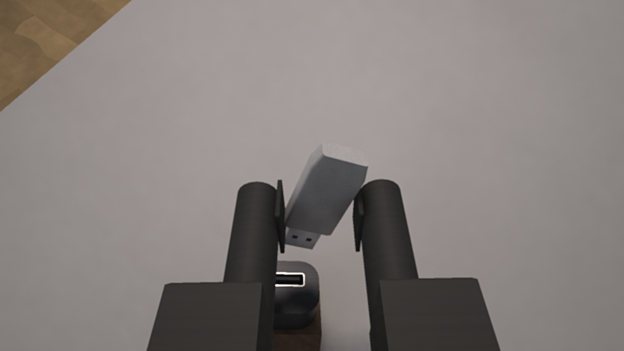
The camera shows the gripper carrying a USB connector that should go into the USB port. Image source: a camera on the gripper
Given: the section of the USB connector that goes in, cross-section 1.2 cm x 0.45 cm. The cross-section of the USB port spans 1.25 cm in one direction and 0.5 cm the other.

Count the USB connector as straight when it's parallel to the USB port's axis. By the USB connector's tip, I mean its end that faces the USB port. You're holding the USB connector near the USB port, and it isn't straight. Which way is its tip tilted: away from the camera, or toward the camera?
toward
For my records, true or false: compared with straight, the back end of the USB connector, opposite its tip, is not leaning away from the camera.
False
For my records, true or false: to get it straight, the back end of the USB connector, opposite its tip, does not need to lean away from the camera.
True
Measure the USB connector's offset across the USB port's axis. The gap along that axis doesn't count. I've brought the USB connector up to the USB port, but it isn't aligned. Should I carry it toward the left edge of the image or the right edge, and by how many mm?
The left edge, 1.9 mm
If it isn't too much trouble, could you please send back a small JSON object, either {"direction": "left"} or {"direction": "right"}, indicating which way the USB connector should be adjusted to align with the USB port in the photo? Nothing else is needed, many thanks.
{"direction": "left"}
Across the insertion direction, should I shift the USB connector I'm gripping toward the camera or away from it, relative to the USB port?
I should shift it toward the camera.
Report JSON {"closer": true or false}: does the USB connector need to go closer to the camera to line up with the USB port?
{"closer": true}
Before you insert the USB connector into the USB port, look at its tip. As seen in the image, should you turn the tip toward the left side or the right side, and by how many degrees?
The right side, 14 degrees
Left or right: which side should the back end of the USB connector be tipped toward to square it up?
Left
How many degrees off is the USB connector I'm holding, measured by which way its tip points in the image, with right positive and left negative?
-14°
